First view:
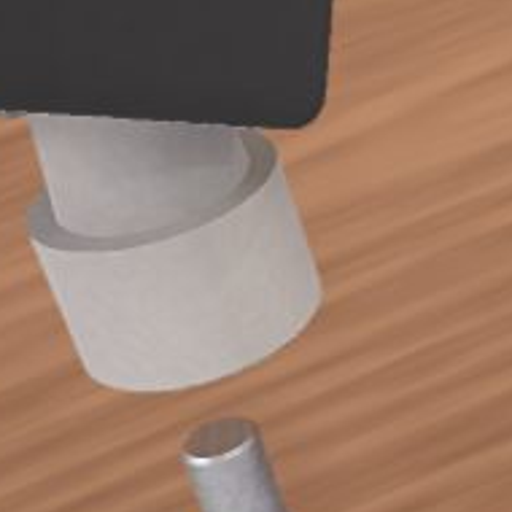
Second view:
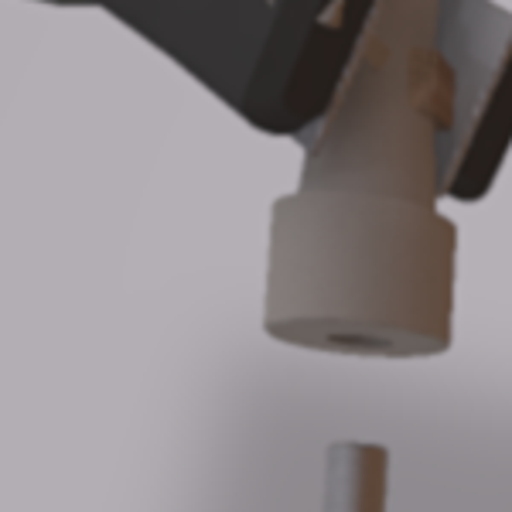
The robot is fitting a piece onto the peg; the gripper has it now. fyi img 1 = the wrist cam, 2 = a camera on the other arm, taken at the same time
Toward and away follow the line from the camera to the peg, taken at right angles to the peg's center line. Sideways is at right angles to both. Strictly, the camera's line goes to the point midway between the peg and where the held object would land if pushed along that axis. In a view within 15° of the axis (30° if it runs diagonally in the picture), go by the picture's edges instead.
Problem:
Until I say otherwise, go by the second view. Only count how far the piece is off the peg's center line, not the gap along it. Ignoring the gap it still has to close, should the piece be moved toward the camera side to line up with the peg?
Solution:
No
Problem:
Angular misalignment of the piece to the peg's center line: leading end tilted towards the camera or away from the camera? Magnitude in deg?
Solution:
towards, 1 degree
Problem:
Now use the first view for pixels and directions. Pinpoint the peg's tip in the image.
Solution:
(218,437)
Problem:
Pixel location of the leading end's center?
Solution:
(205,323)
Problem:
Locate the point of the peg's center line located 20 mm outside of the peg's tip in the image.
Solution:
(130,194)
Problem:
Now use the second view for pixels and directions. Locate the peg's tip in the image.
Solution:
(358,445)
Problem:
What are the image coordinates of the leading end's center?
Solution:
(359,341)
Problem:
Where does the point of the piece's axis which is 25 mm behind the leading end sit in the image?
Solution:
(376,70)
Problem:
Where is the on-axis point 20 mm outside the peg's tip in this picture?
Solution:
(372,226)
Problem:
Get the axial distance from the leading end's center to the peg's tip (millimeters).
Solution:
9.1 mm
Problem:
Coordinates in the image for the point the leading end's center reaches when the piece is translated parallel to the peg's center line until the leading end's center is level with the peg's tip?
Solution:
(353,443)
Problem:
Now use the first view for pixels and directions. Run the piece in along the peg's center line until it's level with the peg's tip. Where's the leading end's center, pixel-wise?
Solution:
(242,429)
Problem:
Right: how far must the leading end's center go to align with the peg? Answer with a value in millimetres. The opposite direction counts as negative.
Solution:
-1.6
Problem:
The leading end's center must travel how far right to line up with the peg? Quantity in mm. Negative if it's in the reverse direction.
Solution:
-1.6
